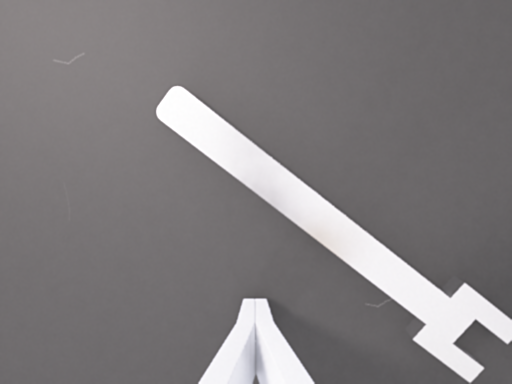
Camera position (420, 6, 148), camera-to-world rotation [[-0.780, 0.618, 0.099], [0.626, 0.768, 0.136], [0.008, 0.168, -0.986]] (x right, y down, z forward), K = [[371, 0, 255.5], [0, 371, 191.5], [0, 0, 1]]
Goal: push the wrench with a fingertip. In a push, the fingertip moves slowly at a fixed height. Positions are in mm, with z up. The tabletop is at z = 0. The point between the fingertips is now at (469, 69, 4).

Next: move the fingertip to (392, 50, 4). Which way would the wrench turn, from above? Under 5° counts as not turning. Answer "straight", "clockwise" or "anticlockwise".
clockwise

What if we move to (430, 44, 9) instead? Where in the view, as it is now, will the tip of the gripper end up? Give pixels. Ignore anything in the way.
(296, 223)

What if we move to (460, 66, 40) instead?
(273, 357)

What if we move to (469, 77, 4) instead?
(267, 336)

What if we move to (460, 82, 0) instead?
(292, 328)
